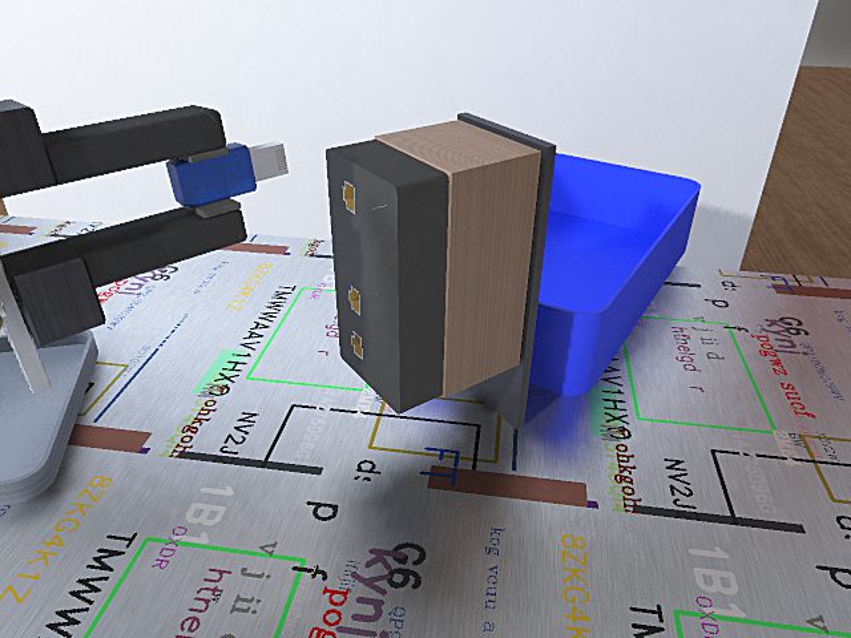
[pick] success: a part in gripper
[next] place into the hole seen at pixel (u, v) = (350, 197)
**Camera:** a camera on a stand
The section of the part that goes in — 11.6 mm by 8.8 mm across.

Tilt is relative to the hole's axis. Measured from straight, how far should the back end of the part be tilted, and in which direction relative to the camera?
4°, away from the camera
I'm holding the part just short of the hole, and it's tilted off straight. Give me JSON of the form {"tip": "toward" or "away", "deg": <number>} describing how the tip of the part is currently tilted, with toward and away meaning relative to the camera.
{"tip": "away", "deg": 4}
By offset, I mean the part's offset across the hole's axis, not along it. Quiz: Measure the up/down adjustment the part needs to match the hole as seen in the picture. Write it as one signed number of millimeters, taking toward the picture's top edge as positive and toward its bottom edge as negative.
-21.6 mm
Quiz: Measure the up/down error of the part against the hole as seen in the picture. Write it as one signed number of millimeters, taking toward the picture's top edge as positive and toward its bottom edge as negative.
+21.6 mm
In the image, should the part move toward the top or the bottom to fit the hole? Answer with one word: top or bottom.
bottom
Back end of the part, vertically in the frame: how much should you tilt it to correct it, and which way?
3°, up
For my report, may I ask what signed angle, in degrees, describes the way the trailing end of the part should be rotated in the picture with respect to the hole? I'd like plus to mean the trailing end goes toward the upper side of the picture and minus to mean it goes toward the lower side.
+3°
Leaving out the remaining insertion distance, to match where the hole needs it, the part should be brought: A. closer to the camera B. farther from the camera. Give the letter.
B
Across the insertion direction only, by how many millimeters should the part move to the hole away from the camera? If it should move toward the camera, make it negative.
+13.7 mm
